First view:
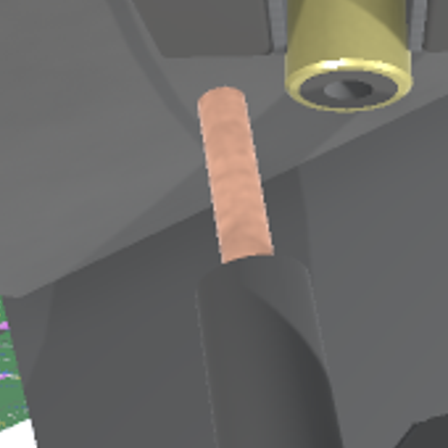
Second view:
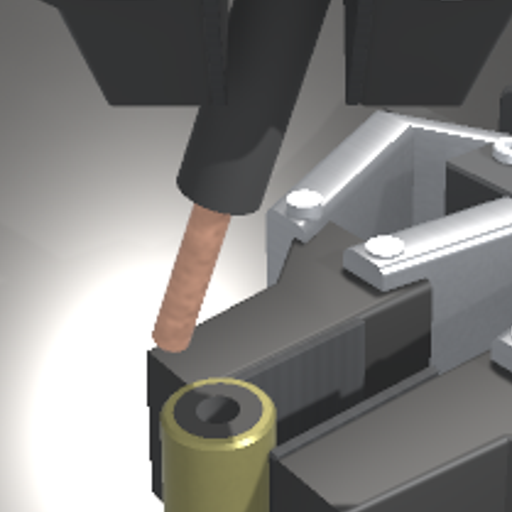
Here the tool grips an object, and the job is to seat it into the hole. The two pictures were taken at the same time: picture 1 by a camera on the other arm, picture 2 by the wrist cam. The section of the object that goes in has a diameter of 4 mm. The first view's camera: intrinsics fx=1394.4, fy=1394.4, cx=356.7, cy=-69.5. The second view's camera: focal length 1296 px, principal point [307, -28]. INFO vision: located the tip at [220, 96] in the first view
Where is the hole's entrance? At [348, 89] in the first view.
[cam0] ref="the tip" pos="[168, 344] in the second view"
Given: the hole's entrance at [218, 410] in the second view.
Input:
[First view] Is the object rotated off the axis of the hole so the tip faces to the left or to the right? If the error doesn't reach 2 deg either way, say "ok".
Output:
Left
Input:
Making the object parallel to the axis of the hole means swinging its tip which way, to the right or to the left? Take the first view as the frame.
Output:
Right
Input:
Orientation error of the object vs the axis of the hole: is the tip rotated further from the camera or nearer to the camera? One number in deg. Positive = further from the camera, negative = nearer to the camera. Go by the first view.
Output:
14
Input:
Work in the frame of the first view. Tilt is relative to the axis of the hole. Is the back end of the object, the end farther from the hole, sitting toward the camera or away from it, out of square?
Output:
Toward the camera
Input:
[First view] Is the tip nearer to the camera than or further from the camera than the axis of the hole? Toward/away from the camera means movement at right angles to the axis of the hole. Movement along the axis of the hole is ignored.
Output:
Nearer
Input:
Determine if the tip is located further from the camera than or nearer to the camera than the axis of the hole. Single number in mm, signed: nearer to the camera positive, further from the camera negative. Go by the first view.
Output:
1
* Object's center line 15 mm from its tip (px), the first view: [246, 250]
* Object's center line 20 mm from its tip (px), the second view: [224, 173]
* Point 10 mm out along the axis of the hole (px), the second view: [217, 318]
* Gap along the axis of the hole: 1 mm
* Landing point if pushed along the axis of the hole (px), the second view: [168, 352]
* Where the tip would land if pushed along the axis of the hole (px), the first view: [220, 85]
